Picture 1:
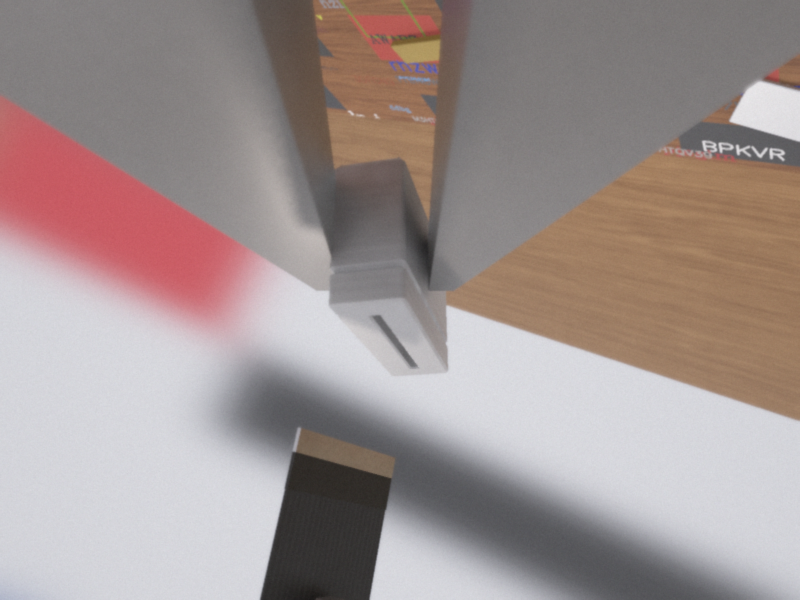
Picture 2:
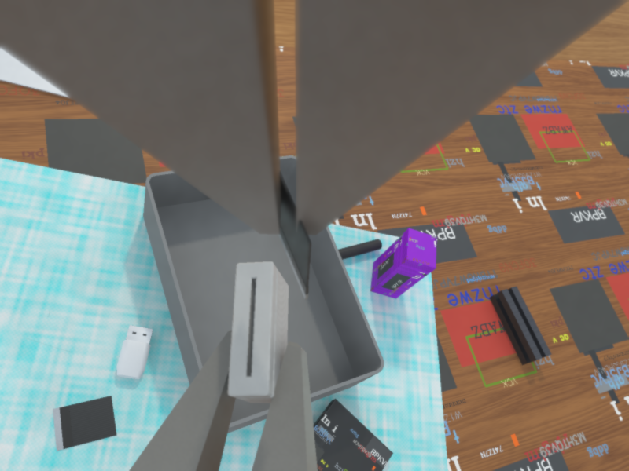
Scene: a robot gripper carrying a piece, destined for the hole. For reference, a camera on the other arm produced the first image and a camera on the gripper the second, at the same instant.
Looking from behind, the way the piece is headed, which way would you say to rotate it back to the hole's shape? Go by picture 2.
Clockwise.
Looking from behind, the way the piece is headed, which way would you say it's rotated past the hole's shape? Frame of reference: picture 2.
Counterclockwise.
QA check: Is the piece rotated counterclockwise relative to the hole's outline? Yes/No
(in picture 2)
Yes
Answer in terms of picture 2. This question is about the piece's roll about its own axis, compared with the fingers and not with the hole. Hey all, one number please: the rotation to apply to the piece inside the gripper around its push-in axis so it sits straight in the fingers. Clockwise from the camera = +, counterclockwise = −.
22.3°
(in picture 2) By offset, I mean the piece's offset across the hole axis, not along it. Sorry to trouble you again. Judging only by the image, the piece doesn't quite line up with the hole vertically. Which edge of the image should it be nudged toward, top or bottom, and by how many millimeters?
Bottom, 16.0 mm
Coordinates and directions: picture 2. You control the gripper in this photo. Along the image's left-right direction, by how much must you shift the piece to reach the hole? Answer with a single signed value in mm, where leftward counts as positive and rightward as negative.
+12.6 mm
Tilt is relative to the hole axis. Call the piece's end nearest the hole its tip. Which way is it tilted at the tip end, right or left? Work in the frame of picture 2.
left
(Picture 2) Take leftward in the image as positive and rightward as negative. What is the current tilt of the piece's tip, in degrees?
10.6°
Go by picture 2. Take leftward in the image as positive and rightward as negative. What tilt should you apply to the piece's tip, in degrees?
-10.6°
